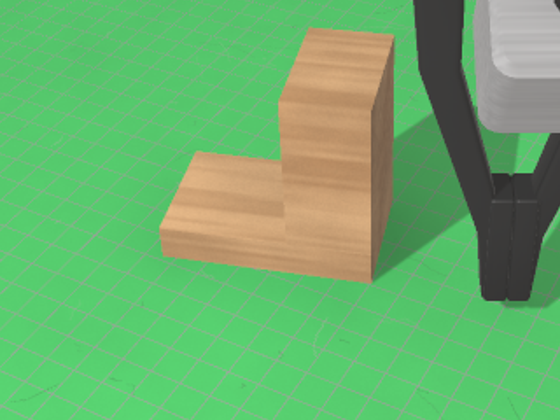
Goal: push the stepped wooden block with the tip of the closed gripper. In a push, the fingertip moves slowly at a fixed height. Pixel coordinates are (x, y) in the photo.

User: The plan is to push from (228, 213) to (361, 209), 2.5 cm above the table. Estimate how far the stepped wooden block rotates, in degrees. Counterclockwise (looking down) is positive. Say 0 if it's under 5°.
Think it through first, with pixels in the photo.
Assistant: In the photo, it goes mostly right.
The center of mass is at (317, 168). Projected to the push's height, it's at (317, 175).
The push's line passes below the center of mass.
Pushing right, below the center of mass, turns it counterclockwise.
Answer: 57
